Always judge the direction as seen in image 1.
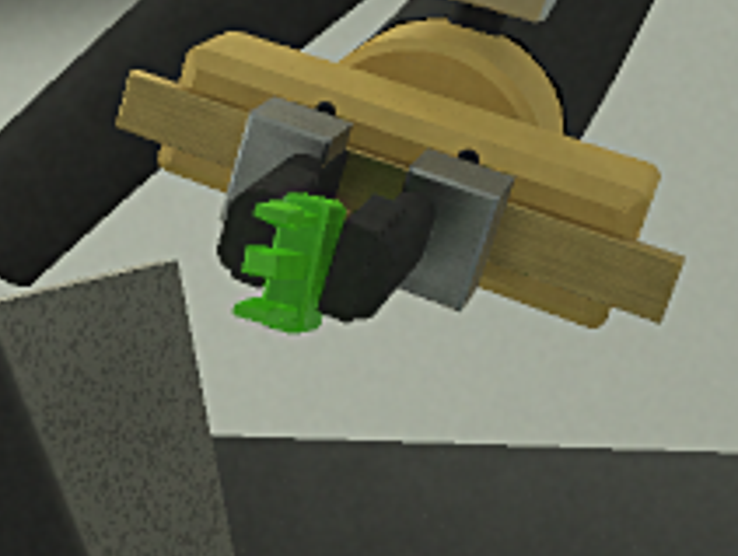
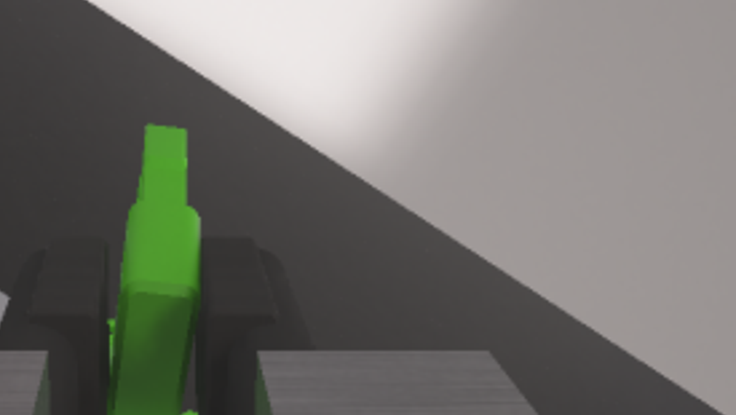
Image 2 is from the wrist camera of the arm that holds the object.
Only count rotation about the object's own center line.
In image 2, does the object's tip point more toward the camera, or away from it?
away

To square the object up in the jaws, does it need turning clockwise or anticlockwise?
clockwise
